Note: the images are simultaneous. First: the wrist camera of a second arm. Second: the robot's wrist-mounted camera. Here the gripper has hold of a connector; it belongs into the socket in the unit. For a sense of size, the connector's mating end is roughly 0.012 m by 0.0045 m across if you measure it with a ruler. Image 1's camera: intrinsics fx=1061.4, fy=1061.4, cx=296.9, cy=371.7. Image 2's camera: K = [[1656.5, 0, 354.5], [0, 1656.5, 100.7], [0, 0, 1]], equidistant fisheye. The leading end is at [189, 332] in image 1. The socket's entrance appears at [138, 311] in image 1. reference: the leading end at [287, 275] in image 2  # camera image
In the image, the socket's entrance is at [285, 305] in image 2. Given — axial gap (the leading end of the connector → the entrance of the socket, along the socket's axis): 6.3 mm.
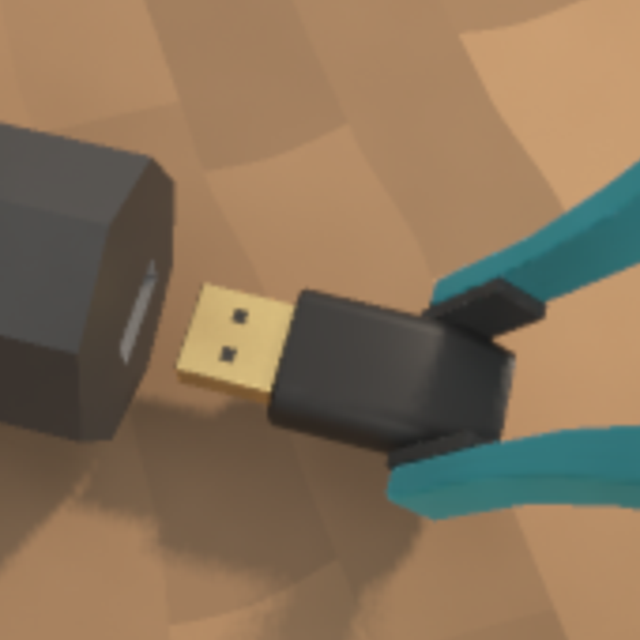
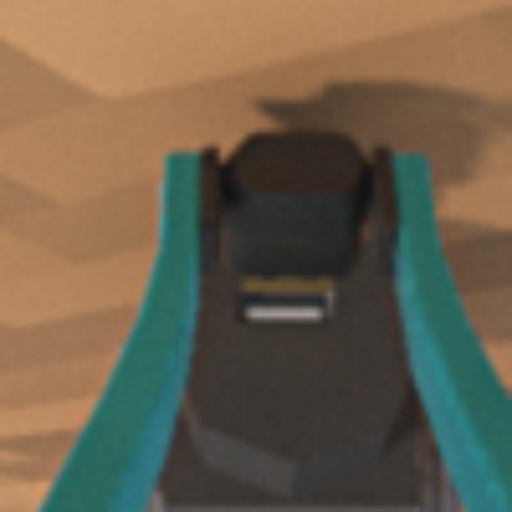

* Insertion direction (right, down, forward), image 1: [-0.97, -0.23, 0.09]
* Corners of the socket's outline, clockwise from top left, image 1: [152, 257], [156, 277], [125, 365], [119, 347]
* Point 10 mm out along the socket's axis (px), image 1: [218, 330]
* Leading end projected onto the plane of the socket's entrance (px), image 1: [140, 320]
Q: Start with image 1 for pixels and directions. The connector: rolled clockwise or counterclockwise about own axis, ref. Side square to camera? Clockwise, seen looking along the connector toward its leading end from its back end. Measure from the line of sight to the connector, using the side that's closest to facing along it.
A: Clockwise
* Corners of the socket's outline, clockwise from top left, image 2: [238, 287], [331, 287], [332, 323], [238, 323]
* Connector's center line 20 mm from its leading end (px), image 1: [348, 370]
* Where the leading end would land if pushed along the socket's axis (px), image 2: [286, 290]
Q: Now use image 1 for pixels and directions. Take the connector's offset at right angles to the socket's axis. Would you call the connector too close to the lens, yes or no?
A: No
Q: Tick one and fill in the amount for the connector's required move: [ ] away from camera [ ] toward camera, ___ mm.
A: Toward camera, 1.9 mm
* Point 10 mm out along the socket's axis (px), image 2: [287, 282]
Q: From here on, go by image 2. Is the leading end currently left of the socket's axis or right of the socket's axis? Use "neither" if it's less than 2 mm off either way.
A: neither
